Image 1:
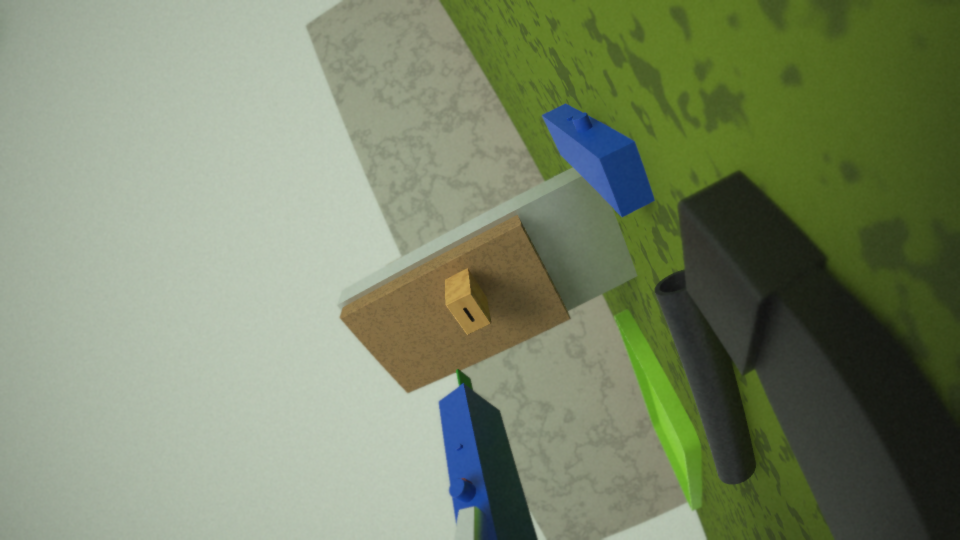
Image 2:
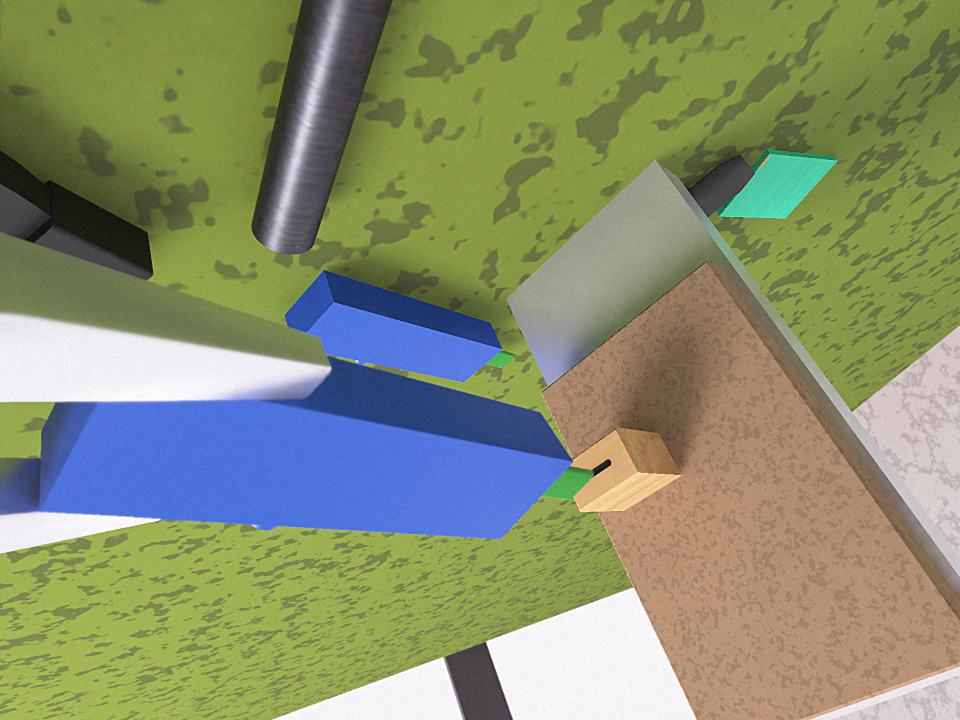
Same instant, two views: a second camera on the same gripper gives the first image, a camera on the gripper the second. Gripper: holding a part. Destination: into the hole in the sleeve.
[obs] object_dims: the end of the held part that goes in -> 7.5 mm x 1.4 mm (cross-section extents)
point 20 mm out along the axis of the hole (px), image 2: (541, 466)

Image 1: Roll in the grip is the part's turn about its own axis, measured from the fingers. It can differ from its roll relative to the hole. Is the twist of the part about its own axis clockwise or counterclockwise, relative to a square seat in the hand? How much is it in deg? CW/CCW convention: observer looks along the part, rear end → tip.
counterclockwise, 12°

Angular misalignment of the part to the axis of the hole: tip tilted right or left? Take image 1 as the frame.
left

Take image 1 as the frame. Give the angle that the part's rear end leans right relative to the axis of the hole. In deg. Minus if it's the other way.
+5

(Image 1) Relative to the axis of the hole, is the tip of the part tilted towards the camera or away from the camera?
away
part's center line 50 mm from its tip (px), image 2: (347, 448)
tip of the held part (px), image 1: (463, 374)
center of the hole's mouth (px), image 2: (597, 470)
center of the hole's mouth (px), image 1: (469, 314)
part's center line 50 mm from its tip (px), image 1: (488, 489)
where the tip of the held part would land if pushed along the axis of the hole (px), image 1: (460, 336)

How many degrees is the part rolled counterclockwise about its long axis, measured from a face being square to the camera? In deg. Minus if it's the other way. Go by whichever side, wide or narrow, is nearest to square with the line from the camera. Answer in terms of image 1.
+33
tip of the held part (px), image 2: (580, 485)
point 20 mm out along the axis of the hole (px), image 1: (472, 347)

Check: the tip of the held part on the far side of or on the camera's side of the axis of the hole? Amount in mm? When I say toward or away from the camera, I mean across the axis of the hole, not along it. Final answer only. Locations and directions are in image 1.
far side, 10.3 mm

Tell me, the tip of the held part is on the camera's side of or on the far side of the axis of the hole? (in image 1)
far side
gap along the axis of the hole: 22.4 mm

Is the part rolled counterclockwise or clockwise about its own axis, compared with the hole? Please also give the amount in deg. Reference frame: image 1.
counterclockwise, 12°

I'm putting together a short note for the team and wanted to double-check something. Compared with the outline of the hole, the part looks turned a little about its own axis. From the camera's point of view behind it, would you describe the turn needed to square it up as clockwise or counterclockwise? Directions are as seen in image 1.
Clockwise

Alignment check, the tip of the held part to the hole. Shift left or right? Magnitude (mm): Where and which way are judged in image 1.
right, 4.2 mm

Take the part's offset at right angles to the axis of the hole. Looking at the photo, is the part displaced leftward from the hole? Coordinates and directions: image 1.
Yes
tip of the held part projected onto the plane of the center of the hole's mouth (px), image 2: (642, 486)

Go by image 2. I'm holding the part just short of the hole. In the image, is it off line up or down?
down

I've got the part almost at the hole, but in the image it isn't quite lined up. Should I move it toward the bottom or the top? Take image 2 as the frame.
top
